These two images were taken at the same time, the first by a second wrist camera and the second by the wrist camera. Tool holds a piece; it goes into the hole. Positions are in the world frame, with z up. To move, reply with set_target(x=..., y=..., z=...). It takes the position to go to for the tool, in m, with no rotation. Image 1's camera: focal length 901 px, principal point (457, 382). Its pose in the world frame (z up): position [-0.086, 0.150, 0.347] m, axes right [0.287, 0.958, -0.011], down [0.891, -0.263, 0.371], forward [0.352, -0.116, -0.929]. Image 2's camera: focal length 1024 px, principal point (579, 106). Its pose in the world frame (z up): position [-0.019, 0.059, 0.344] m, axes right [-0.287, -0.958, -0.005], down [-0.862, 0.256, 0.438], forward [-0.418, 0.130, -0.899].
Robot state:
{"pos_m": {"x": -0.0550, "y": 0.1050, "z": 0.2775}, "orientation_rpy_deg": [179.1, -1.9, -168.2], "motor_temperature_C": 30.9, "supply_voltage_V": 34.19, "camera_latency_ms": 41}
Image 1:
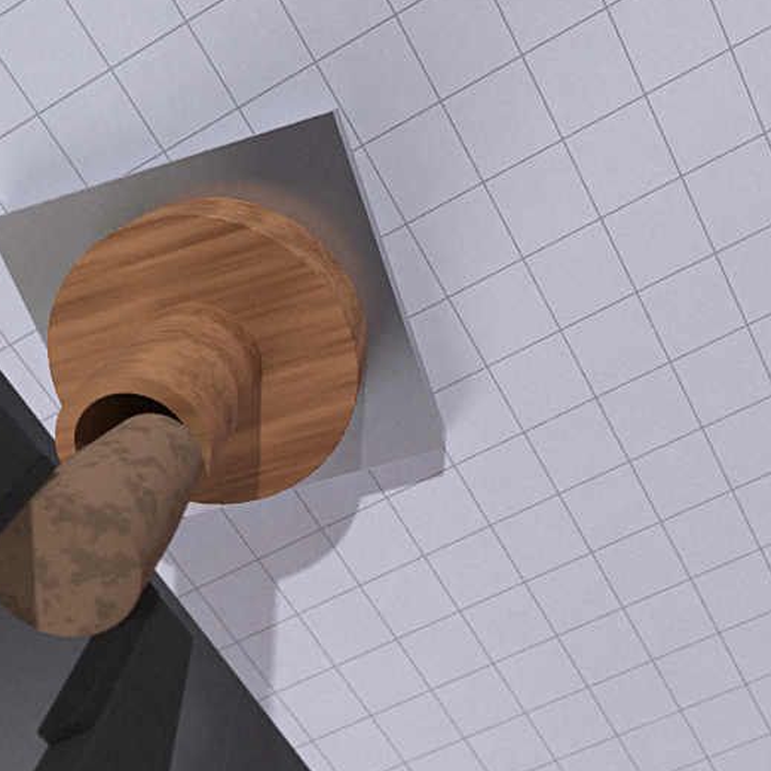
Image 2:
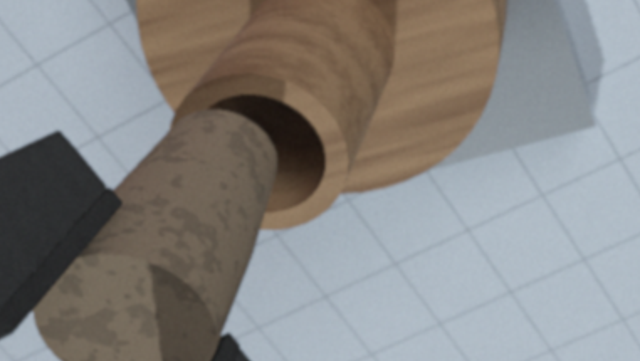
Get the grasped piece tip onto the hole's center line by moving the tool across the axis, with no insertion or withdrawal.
set_target(x=-0.0564, y=0.1024, z=0.2775)
